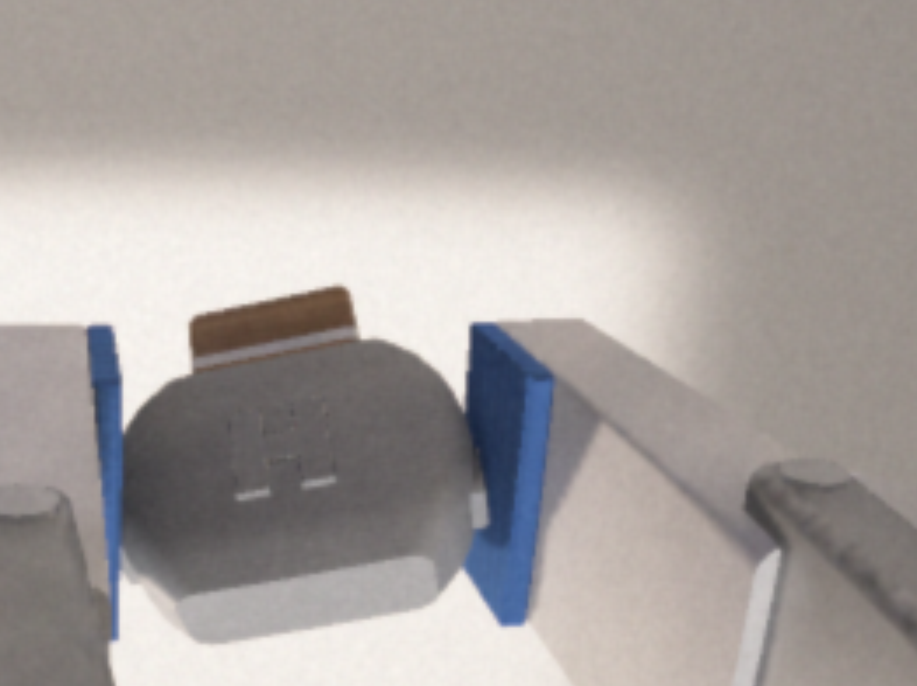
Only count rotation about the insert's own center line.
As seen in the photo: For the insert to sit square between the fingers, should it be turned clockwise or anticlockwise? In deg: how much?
18 degrees clockwise
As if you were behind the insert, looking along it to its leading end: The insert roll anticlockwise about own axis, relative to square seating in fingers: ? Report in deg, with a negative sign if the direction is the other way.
18
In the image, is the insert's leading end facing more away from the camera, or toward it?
Away
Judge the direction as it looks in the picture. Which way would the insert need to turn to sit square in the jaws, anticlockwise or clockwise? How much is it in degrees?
18 degrees clockwise
